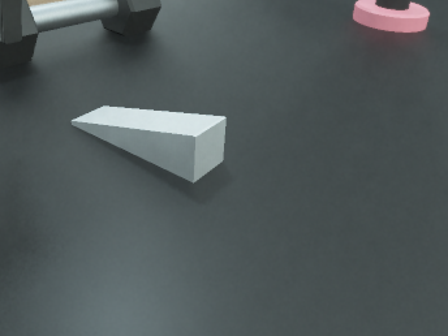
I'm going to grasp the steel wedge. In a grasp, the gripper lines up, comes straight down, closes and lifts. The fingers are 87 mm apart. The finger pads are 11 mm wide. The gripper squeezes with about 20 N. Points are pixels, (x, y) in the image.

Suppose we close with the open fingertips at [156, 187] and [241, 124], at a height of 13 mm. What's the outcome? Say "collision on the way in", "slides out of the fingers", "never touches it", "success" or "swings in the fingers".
success
